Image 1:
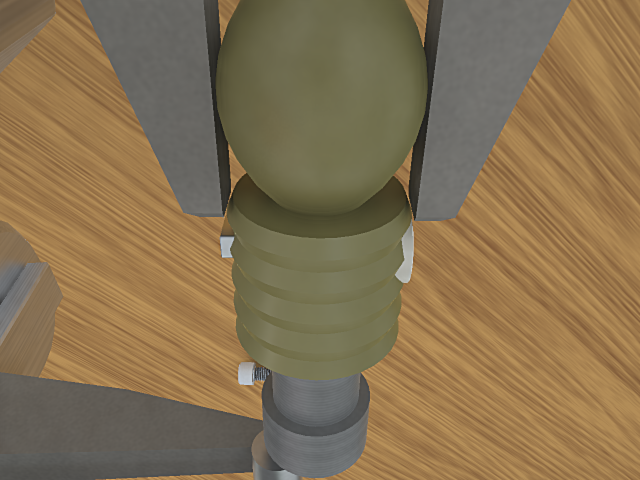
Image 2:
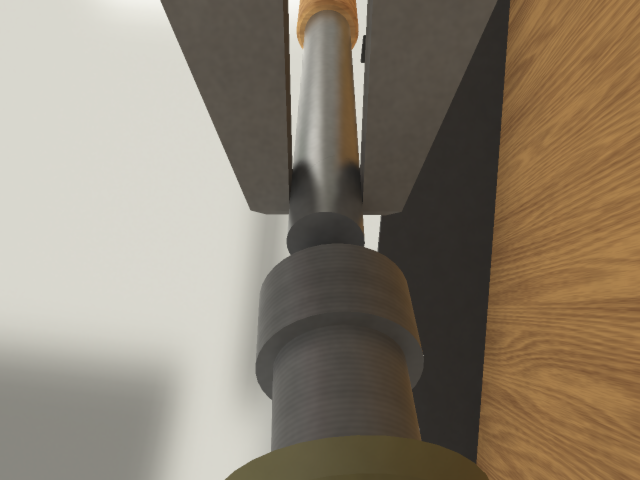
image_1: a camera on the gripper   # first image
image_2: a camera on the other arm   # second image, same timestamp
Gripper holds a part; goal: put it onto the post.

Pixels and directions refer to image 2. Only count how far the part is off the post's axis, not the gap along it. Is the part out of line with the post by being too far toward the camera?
No
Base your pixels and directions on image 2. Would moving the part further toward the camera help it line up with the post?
Yes
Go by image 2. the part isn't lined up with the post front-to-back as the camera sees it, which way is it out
back, away from the camera
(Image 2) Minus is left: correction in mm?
-0.9 mm
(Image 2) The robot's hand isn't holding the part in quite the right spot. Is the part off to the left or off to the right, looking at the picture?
It's off to the right.
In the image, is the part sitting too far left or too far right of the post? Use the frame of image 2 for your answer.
Right
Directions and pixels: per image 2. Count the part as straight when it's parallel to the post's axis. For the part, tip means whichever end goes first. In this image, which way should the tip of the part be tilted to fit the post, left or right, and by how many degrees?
Right, 3 degrees
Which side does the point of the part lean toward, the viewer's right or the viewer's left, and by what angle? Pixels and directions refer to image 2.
The viewer's left, 3°
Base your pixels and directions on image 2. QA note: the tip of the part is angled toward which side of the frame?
Left
